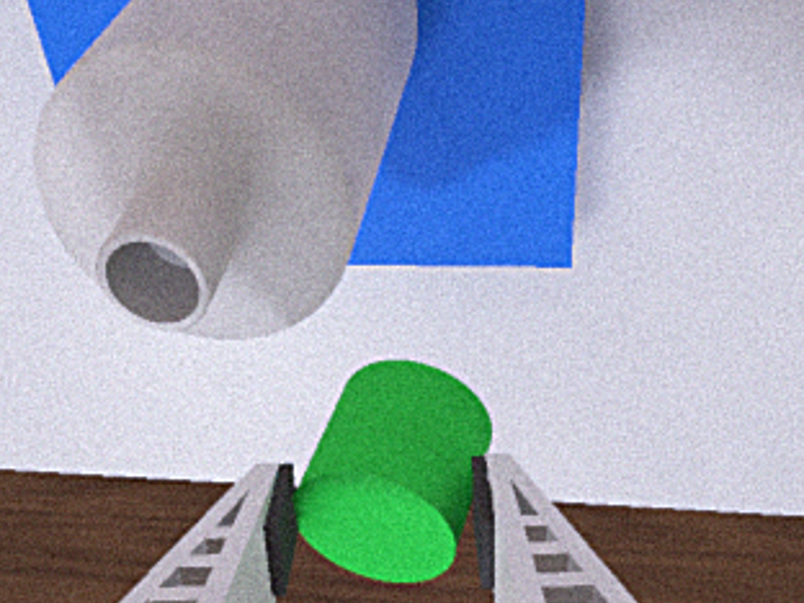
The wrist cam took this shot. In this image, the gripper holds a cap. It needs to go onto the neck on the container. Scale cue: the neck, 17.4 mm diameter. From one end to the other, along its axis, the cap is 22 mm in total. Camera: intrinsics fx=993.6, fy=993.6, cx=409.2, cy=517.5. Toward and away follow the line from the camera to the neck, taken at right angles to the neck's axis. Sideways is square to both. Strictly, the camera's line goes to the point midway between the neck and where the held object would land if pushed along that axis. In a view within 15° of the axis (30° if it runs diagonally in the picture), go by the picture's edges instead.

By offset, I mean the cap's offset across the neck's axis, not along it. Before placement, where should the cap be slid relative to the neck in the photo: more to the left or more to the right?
It should be slid more to the left.

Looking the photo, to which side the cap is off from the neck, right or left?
Right

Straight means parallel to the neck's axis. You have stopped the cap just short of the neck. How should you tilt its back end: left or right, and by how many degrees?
Right, 6°

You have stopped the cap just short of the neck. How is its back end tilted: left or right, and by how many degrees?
Left, 6°

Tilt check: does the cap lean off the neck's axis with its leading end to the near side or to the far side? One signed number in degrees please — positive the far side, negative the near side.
-8

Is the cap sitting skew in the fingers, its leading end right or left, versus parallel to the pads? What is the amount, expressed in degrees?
17° right

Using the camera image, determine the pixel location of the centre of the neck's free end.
(152, 284)

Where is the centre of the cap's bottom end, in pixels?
(416, 417)

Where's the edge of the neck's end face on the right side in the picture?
(208, 305)

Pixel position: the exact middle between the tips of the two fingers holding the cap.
(384, 491)

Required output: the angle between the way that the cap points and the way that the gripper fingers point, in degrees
30

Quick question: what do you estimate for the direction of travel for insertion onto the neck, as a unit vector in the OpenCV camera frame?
[0.13, -0.72, 0.68]

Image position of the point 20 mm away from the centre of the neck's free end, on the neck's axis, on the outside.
(106, 367)

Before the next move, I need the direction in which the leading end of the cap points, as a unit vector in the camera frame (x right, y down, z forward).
[0.28, -0.76, 0.58]

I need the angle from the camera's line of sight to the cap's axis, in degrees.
49

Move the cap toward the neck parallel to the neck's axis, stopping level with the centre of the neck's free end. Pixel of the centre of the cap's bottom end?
(423, 381)

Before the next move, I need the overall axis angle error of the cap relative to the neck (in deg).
10
